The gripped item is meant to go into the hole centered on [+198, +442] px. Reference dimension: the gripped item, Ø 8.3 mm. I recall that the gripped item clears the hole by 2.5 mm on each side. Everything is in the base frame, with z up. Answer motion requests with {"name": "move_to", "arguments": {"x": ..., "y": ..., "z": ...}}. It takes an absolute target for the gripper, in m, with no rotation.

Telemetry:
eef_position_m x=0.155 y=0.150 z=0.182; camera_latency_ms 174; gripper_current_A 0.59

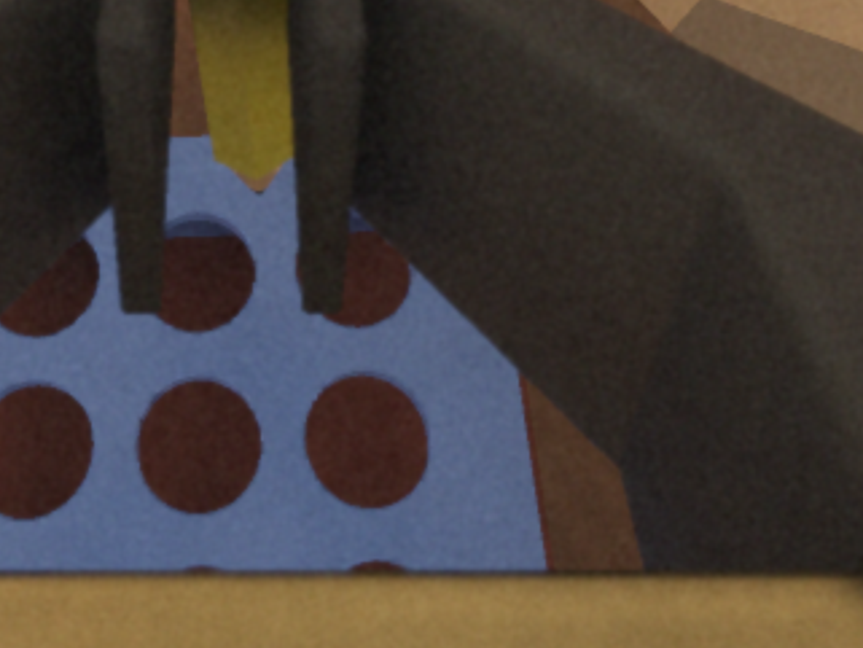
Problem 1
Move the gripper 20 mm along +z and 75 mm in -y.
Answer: {"name": "move_to", "arguments": {"x": 0.155, "y": 0.075, "z": 0.202}}
